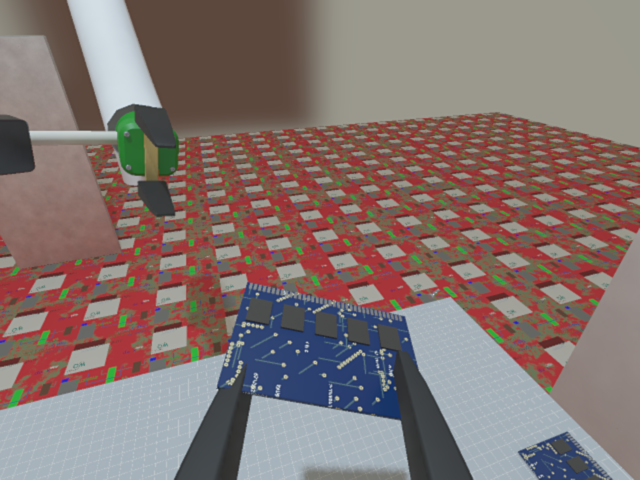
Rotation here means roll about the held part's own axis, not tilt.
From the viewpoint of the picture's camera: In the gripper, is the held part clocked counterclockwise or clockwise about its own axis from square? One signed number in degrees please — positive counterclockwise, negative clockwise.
-16

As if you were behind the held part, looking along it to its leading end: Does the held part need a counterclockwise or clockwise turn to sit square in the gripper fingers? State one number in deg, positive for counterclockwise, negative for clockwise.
16

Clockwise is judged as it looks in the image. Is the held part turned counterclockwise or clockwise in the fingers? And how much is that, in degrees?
16° clockwise

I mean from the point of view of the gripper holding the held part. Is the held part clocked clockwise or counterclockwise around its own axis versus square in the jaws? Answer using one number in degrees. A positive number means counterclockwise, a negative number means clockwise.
-16

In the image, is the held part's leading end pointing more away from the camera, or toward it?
Away
